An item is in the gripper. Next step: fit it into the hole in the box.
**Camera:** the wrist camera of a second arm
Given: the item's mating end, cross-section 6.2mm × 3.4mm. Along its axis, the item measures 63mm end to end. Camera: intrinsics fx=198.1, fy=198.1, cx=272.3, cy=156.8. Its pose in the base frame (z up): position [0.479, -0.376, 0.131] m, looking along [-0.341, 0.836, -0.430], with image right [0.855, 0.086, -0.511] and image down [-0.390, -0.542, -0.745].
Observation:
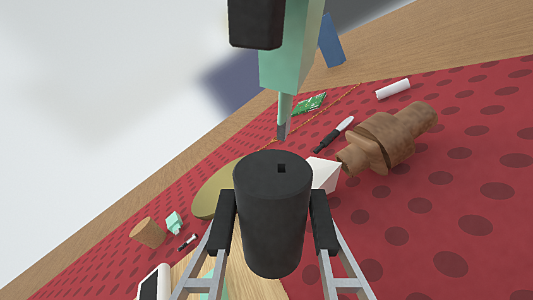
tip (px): (283,135)
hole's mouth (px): (281,167)
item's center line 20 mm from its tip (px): (286,93)
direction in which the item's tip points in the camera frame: [-0.02, 0.59, 0.81]
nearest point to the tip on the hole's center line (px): (282,138)
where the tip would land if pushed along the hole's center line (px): (282,163)
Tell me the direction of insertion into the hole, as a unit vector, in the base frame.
[-0.51, 0.01, -0.86]
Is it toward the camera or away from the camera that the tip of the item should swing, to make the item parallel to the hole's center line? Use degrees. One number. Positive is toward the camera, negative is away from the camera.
20
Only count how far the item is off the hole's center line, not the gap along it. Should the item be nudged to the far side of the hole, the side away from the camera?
No
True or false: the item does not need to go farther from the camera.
True
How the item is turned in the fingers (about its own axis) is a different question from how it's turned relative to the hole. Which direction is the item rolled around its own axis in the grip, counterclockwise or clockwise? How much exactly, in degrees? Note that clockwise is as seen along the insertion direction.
Unclear from this view: probably between 23° clockwise and 5° counterclockwise. A closer look or another angle would help.
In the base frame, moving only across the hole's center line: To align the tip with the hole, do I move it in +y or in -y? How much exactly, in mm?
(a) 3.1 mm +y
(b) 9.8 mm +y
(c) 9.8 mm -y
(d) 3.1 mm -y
d
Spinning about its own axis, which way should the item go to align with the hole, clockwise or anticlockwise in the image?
It should go anticlockwise.
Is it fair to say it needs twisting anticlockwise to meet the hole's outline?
Yes
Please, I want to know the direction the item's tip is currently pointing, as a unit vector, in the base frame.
[-0.52, 0.36, -0.78]
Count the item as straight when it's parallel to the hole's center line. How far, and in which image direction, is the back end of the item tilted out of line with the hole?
2° to the right
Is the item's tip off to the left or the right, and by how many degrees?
The left, 2°
